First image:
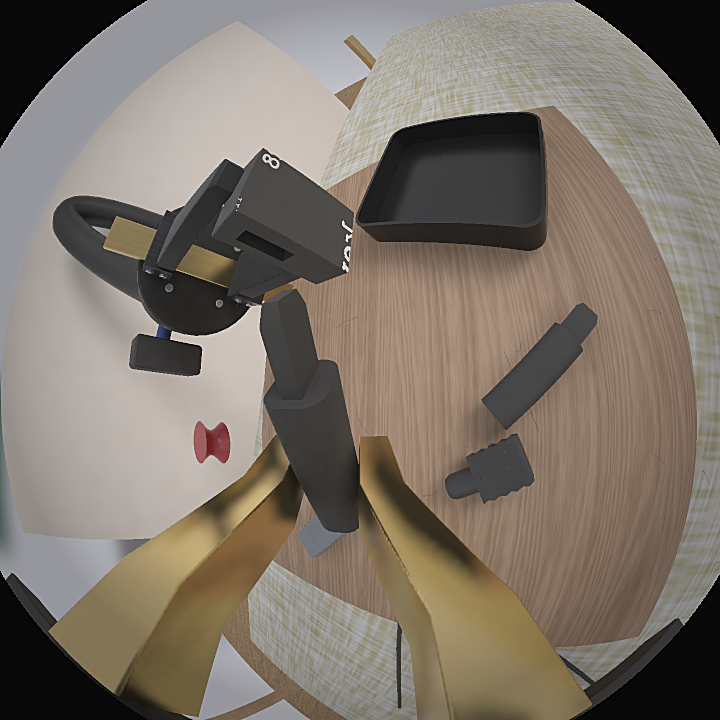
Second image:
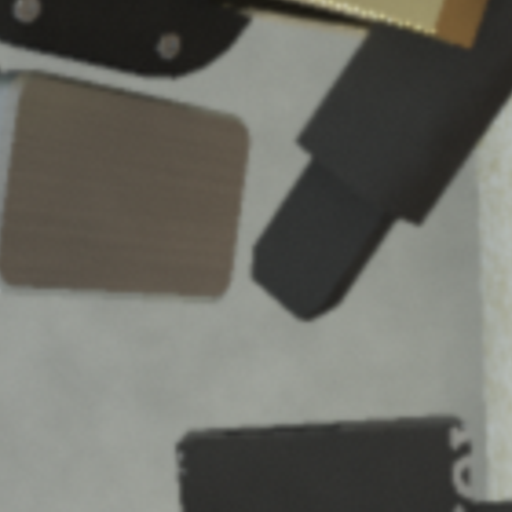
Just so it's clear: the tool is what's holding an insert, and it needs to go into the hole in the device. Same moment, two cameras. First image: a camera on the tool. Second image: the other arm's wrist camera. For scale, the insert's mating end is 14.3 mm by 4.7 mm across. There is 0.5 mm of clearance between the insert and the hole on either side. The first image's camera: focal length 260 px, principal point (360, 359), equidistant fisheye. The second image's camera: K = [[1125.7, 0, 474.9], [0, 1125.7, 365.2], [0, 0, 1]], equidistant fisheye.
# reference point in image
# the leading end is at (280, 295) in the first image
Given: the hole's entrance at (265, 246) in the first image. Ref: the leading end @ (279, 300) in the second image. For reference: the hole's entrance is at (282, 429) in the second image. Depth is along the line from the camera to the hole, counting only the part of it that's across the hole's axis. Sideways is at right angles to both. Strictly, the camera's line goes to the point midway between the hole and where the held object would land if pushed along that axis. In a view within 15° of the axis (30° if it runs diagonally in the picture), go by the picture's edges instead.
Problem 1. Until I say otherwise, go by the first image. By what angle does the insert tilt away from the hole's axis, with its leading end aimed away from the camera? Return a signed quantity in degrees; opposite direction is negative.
-31
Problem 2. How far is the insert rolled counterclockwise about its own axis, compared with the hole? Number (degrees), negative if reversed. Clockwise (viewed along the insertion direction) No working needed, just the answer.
-31
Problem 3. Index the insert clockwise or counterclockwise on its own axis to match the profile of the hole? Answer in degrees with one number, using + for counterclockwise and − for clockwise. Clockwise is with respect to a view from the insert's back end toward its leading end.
31
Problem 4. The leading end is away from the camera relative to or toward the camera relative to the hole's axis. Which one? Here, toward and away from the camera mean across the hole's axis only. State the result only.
toward
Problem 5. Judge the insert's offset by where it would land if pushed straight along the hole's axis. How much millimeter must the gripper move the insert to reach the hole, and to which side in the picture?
5.7 mm to the left
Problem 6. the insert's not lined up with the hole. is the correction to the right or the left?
to the left
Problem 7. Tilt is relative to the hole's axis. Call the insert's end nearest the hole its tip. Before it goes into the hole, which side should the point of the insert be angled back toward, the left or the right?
It should be angled back toward the right.
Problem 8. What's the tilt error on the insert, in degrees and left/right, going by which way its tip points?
24° left
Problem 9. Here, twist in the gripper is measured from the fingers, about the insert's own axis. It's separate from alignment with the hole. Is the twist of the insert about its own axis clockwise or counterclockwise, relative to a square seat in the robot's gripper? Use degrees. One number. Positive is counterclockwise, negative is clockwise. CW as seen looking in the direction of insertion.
6
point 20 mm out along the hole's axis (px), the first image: (249, 319)
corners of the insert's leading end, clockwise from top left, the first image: (261, 303), (282, 290), (296, 288), (277, 301)
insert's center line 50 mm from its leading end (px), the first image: (329, 467)
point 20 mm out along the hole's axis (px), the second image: (273, 277)
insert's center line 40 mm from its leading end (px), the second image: (440, 62)
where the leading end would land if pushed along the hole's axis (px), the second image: (286, 420)
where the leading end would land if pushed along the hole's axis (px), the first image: (294, 227)
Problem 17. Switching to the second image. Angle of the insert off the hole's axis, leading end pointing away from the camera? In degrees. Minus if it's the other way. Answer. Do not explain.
18
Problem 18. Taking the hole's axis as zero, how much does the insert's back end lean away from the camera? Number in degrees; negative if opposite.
-18
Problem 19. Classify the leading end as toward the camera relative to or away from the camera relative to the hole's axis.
away
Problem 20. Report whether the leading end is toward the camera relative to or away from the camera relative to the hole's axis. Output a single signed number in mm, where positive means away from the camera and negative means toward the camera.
12.0
